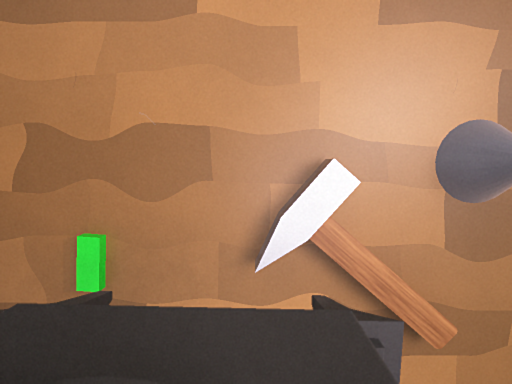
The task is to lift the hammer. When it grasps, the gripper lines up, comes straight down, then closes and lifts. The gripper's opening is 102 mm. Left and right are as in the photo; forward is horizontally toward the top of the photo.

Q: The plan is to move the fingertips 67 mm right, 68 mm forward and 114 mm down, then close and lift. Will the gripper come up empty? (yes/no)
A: yes

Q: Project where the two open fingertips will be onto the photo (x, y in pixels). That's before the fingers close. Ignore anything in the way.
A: (248, 162) and (363, 164)

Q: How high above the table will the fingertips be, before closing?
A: 11 mm

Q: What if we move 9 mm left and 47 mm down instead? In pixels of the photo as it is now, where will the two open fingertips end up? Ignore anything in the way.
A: (133, 263) and (284, 266)

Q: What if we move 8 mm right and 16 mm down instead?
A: (140, 282) and (320, 285)

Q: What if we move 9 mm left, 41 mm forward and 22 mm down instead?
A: (112, 208) and (290, 212)

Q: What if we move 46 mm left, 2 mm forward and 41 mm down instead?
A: (74, 263) and (229, 266)

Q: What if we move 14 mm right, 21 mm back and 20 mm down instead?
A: (154, 312) and (327, 316)
